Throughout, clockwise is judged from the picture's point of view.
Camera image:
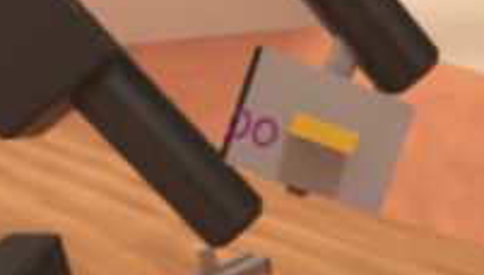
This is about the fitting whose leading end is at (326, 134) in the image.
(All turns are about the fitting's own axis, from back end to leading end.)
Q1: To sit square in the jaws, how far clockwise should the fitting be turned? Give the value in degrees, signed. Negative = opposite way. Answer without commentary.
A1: +30
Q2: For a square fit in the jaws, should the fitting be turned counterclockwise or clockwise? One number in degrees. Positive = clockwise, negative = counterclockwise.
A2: +30
